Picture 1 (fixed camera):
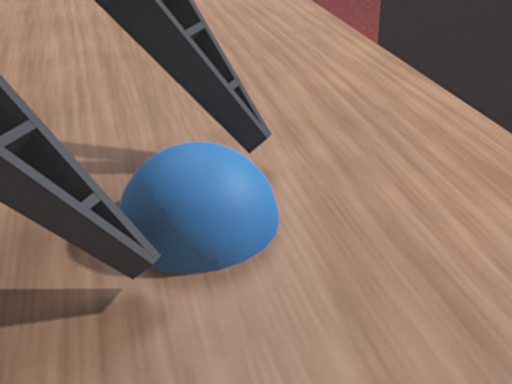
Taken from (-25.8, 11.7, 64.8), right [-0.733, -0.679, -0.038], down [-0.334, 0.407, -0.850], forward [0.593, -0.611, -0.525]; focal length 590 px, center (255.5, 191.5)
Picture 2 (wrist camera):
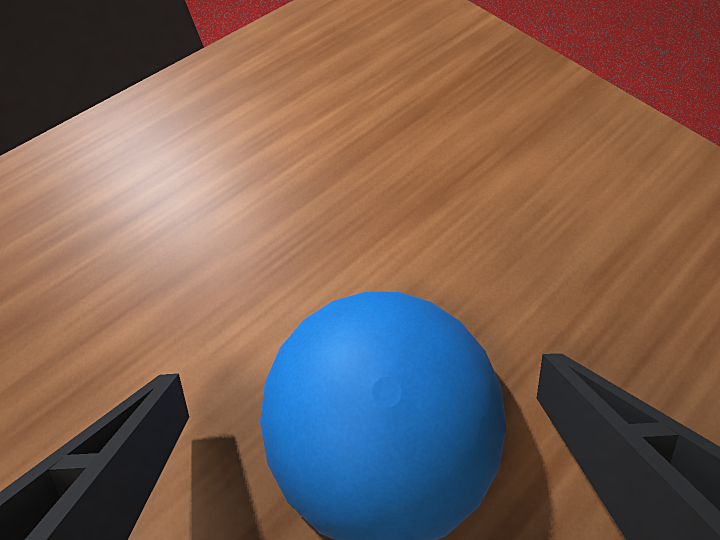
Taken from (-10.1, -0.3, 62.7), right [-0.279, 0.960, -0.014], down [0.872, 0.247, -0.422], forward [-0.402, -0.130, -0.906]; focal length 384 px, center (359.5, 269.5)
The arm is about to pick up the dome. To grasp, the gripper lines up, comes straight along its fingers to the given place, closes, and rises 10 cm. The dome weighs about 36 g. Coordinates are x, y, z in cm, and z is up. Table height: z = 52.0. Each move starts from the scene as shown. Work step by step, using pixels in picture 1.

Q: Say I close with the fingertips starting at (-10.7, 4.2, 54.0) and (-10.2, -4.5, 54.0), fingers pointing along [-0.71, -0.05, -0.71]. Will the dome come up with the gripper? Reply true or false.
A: Open fingertips: (85, 226) and (254, 130)
Their height above the table: 2.0 cm
Way in: clear.
The fingers overlap it by 1.2 cm from their tips.
They meet a corner or a slope.
That's too steep for friction to hold.
Answer: false

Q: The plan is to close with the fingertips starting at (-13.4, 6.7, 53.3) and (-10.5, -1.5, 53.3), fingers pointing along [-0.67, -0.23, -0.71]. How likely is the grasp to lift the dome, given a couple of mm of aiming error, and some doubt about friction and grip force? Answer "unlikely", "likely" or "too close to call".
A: Open fingertips: (68, 320) and (211, 174)
Their height above the table: 1.3 cm
Way in: a finger hits the dome at (173, 151).
Answer: unlikely
